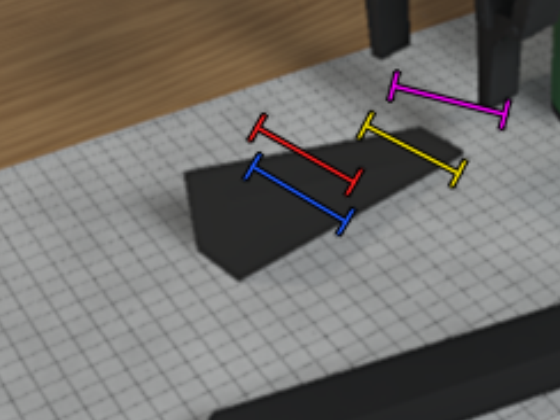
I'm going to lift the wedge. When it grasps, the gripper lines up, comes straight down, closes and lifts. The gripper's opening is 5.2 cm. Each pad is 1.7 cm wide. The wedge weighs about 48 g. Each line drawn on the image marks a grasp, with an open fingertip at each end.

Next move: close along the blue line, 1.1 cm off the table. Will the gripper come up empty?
No
